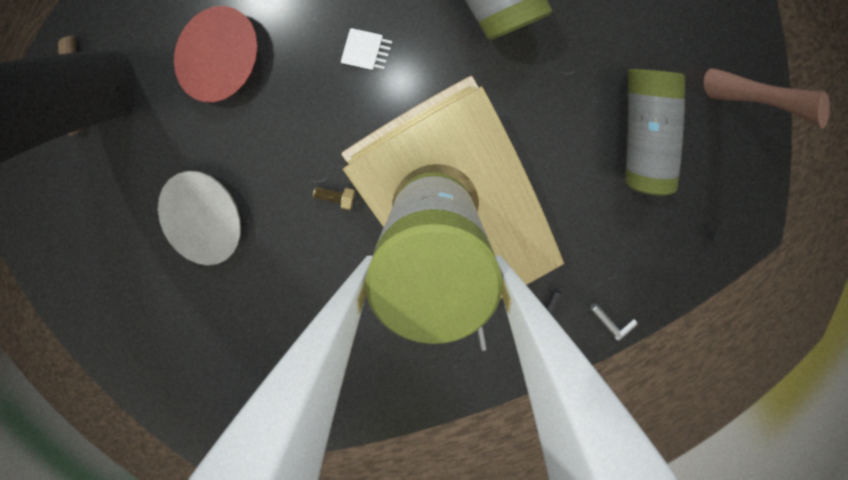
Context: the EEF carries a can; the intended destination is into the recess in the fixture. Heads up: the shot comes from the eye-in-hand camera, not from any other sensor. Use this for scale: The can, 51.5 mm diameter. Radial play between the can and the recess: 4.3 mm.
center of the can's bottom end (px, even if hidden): (433, 210)
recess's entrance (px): (435, 206)
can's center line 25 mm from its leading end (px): (433, 223)
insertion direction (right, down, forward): [-0.08, -0.46, 0.89]
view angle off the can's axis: 17°
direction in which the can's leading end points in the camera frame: [0.02, -0.38, 0.93]
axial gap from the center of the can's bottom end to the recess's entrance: 11.8 mm
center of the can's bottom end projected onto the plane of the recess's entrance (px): (431, 204)
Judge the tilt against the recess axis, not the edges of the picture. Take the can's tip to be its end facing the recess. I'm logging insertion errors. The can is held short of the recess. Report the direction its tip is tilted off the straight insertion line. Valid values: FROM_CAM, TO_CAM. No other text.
FROM_CAM
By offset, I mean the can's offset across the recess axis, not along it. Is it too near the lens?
Yes
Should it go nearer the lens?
No
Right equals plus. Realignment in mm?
2.2 mm
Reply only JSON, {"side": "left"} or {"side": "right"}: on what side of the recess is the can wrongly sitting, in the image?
{"side": "left"}
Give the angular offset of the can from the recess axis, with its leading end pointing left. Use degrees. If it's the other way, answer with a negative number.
-4
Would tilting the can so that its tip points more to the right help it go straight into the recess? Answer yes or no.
no
